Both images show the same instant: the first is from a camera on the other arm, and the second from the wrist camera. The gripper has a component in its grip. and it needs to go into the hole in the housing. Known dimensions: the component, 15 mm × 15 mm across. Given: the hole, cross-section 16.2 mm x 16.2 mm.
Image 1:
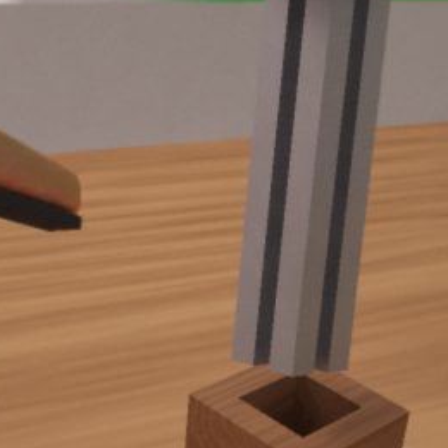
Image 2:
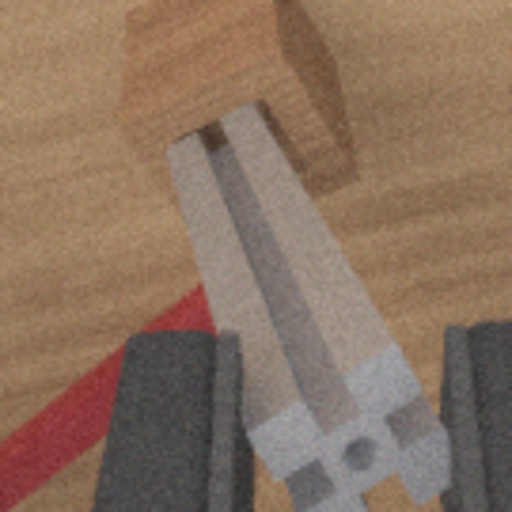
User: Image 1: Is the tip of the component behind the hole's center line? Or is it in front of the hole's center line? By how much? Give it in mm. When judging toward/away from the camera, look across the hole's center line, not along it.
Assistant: 1.9 mm behind
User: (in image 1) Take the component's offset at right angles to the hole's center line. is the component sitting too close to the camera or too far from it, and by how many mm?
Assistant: too far from the camera, 1.9 mm
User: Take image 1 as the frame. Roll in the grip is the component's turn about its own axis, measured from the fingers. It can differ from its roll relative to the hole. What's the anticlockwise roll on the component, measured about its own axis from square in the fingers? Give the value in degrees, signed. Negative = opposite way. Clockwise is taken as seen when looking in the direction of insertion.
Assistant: +26
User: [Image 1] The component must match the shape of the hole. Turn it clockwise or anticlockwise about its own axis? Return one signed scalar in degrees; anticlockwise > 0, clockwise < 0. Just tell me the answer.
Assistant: +2
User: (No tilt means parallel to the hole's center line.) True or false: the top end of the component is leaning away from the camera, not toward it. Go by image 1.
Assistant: True
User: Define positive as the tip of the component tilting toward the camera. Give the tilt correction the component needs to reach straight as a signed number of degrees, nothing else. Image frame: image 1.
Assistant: -20
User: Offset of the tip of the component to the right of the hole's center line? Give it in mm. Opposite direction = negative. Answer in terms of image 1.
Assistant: -2.9
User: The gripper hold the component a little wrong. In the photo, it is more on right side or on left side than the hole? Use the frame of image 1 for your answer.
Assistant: Left side
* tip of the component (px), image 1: (289, 365)
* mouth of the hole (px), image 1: (300, 402)
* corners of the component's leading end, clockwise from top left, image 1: (231, 359), (287, 354), (347, 370), (292, 376)
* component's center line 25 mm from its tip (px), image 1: (304, 227)
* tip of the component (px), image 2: (231, 165)
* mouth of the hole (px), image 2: (241, 155)
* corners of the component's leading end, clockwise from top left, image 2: (164, 149), (250, 100), (295, 180), (211, 230)
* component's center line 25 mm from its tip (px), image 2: (256, 222)
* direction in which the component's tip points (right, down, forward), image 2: [-0.21, -0.15, 0.97]
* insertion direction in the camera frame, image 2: [-0.10, -0.46, 0.88]
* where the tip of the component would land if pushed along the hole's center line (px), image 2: (229, 140)
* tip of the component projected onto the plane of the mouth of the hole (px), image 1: (285, 395)
